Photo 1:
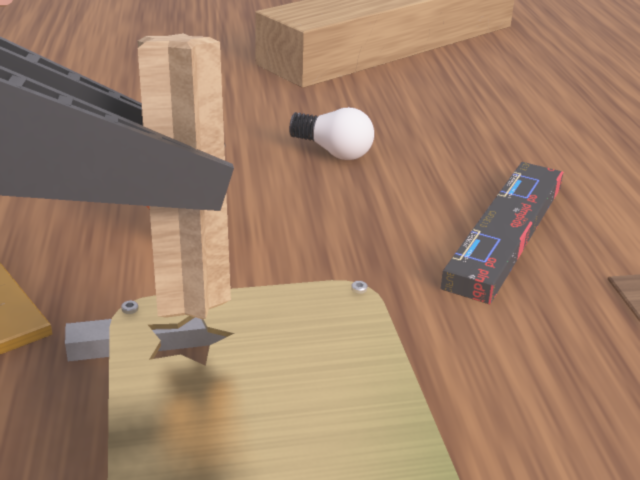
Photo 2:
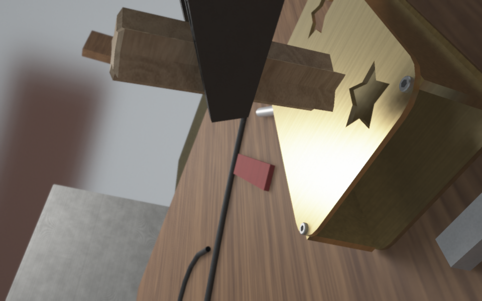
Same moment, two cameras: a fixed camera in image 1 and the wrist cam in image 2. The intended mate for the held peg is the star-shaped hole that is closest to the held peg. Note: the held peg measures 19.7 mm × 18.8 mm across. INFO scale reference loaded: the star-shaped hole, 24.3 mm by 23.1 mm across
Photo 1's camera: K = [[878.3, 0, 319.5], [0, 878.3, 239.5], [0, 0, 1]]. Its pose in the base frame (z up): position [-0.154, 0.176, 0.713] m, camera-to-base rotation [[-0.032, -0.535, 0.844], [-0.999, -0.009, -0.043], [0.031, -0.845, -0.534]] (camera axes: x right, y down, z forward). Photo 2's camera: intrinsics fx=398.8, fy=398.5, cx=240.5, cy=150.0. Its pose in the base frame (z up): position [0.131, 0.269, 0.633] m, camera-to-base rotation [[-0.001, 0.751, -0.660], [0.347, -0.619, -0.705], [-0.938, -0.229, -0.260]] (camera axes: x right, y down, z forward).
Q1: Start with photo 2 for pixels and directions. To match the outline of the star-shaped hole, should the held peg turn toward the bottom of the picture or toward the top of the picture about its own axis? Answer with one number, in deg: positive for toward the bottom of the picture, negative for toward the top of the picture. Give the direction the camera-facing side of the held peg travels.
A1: 0
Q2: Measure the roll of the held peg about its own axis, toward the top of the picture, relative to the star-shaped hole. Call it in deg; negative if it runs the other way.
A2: 0
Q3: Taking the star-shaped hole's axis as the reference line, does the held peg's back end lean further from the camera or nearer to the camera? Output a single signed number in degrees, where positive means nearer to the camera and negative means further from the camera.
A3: 11
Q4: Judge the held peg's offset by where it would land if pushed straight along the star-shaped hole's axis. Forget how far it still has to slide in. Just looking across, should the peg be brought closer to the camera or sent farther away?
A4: closer
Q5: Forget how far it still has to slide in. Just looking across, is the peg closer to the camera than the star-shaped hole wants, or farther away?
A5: farther away
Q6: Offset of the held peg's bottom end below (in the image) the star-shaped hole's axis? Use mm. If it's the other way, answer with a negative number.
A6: -0.1
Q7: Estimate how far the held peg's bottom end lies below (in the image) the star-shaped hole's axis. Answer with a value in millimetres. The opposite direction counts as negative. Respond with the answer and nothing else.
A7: -0.1
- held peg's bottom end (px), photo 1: (190, 307)
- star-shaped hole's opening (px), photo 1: (187, 337)
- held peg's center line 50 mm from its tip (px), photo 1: (179, 115)
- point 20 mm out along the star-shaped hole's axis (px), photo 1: (183, 276)
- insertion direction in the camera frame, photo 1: [-0.03, 0.84, 0.53]
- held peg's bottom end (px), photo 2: (328, 86)
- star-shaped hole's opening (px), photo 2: (364, 98)
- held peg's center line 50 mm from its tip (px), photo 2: (181, 59)
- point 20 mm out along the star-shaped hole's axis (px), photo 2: (310, 81)
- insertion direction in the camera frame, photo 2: [0.94, 0.23, 0.26]
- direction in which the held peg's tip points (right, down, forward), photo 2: [0.91, 0.09, 0.41]
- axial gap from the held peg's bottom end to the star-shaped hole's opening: 12.2 mm
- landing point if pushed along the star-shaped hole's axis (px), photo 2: (359, 96)
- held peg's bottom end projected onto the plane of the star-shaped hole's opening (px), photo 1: (192, 344)
